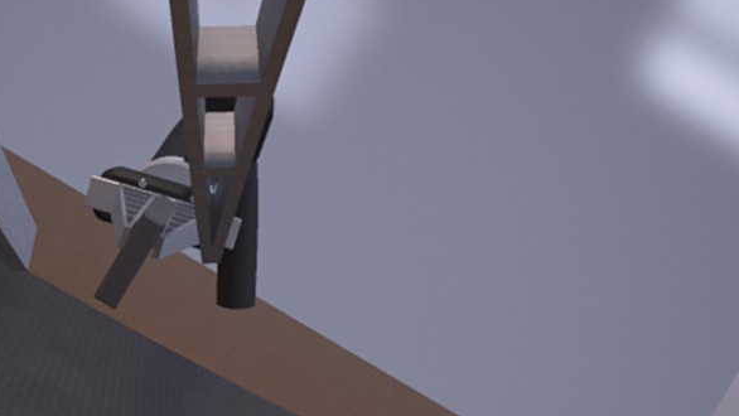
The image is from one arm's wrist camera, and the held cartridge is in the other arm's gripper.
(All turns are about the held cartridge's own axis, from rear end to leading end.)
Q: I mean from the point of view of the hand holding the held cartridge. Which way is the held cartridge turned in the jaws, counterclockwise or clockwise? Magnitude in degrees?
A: counterclockwise, 15°
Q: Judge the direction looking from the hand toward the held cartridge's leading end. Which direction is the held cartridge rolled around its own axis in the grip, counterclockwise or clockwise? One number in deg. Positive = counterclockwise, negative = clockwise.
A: 15
